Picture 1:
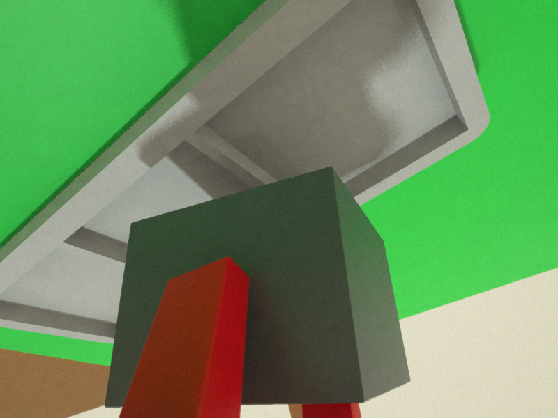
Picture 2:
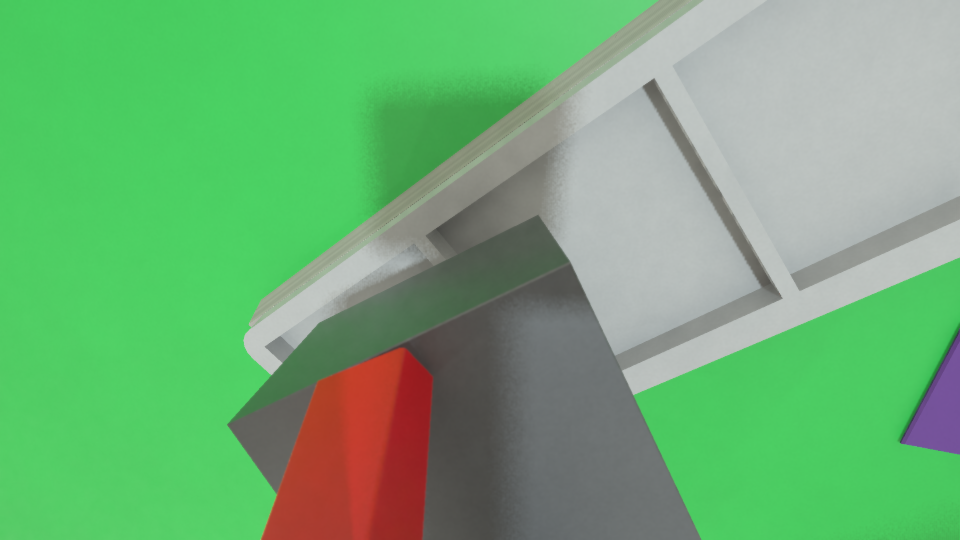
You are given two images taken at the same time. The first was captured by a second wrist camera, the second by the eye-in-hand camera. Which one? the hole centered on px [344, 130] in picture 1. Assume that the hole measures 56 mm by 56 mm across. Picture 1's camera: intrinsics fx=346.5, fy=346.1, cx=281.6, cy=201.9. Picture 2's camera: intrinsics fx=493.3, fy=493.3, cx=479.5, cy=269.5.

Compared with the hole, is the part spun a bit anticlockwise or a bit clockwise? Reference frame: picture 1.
clockwise
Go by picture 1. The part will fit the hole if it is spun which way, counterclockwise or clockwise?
counterclockwise
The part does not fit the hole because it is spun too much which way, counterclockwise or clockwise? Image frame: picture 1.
clockwise
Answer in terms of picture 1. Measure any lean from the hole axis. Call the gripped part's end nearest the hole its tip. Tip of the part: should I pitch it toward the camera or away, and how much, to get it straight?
Away, 12.0°
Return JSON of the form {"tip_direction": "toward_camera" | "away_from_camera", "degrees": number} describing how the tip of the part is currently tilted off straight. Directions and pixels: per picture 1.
{"tip_direction": "toward_camera", "degrees": 12.0}
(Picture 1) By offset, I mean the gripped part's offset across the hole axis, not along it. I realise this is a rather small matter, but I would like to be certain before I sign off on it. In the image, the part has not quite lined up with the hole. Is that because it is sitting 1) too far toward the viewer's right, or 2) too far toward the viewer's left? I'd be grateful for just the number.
2
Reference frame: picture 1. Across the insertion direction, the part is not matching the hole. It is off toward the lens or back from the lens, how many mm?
Back from the lens, 11.3 mm.
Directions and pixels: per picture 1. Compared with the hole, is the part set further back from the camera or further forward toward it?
Further back
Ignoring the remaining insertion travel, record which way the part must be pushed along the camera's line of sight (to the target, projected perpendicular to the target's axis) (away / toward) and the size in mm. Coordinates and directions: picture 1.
Toward, 11.3 mm
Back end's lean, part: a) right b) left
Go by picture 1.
b
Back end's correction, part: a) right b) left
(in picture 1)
a
